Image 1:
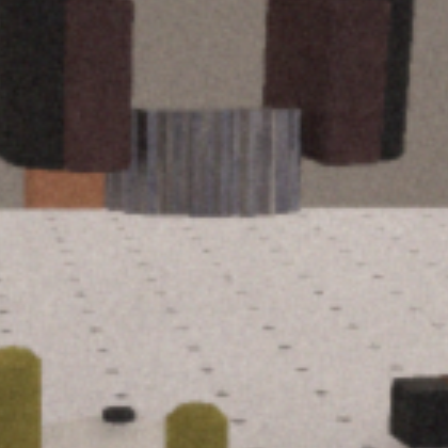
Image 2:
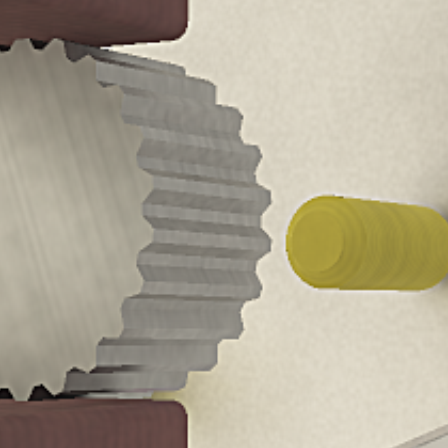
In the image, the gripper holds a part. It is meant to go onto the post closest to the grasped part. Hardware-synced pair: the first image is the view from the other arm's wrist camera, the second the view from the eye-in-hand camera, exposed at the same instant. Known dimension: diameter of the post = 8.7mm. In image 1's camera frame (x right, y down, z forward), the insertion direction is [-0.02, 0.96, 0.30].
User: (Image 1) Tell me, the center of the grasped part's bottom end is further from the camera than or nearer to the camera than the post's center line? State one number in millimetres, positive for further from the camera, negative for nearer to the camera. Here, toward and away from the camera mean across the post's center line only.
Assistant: 0
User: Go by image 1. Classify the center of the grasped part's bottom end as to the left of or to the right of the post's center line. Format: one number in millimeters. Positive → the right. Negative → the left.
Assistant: 0
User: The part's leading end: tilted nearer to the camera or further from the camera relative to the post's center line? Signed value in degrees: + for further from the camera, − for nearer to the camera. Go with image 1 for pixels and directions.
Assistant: -4
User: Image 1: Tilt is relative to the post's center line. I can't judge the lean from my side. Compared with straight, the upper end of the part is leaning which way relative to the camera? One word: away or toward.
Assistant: away
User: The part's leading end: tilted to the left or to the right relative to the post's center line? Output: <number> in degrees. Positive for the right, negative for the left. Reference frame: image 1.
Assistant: 0
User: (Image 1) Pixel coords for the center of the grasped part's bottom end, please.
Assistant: [201, 209]
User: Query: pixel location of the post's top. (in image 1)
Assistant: [197, 407]
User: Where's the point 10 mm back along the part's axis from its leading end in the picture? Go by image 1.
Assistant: [202, 132]
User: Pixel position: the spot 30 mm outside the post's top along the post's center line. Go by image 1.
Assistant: [202, 187]
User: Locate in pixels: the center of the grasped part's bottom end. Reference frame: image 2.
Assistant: [137, 229]
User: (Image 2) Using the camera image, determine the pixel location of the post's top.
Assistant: [316, 241]
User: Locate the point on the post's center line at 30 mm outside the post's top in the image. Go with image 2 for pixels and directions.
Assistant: [113, 227]
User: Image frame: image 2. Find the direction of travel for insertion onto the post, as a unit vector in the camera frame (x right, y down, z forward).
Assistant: [0.49, 0.01, 0.87]
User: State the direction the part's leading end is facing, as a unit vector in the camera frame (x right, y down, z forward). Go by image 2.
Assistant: [0.55, 0.03, 0.83]
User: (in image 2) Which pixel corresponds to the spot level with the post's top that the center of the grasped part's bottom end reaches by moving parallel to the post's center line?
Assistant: [316, 241]
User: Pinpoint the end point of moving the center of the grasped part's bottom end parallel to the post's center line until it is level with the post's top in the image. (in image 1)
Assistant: [197, 407]
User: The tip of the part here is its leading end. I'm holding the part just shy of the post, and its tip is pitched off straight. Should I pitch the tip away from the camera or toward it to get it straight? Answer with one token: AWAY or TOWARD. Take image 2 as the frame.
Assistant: AWAY
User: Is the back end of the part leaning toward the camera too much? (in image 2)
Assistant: No
